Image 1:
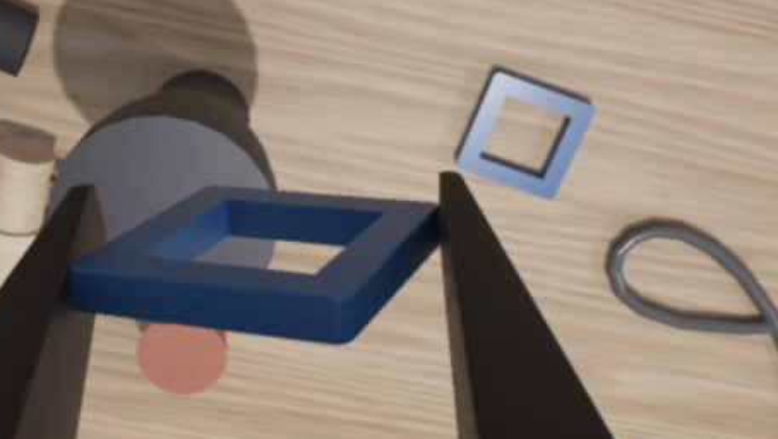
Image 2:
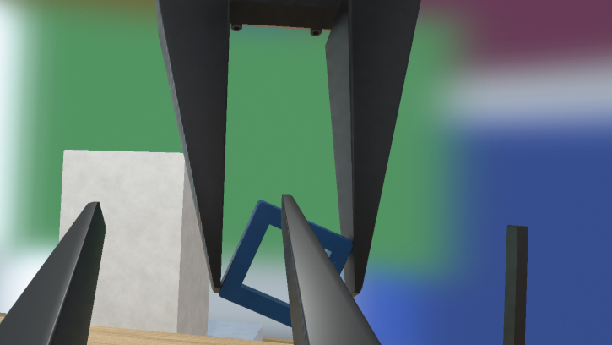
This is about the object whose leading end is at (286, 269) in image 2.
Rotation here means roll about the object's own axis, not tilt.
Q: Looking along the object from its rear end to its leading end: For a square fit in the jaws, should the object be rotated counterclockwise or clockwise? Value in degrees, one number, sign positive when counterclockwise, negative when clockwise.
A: -21

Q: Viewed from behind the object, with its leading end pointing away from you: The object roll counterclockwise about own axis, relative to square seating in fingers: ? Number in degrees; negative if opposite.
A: 21
